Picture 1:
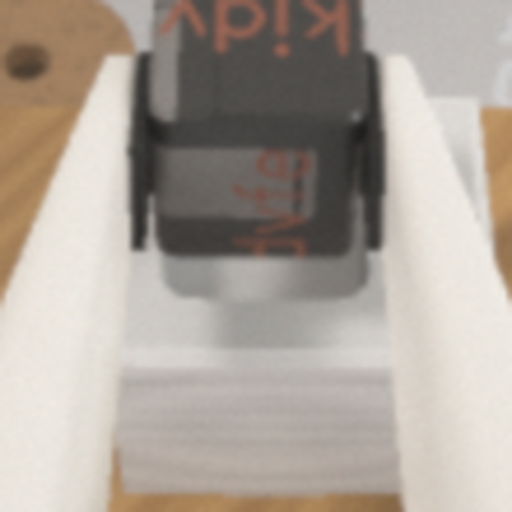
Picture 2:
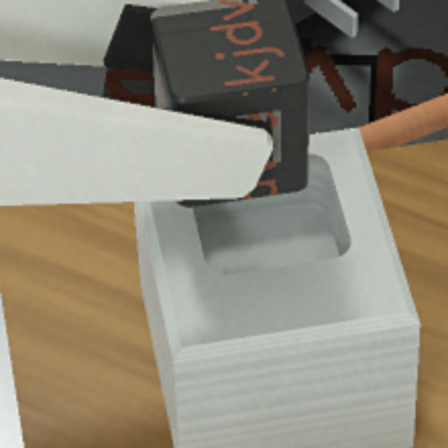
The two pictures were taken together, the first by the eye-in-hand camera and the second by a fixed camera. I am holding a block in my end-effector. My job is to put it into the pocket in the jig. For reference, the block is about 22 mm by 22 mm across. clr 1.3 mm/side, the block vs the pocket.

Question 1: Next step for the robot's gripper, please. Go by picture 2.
Move the block 5.8 mm right. Then guide it straight in.
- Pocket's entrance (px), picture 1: (265, 214)
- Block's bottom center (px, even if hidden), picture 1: (255, 181)
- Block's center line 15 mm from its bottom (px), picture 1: (257, 96)
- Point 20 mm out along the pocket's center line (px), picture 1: (265, 110)
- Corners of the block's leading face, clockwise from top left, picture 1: (166, 110), (344, 112), (350, 257), (159, 255)
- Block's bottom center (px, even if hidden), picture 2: (231, 153)
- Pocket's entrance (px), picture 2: (268, 212)
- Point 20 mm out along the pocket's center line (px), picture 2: (266, 128)
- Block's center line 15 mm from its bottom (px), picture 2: (230, 88)
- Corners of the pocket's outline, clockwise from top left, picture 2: (183, 171), (325, 150), (355, 254), (208, 277)
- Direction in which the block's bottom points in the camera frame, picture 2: [-0.03, 0.68, 0.73]
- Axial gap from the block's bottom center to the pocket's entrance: 14.2 mm
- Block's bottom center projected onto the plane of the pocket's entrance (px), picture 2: (233, 212)
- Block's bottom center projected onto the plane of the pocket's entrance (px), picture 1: (255, 252)
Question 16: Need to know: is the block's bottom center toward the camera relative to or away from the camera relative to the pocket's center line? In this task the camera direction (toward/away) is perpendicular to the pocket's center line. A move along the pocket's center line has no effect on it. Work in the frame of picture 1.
Toward
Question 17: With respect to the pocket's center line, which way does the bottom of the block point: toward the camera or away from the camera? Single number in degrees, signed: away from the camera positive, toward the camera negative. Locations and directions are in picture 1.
-1
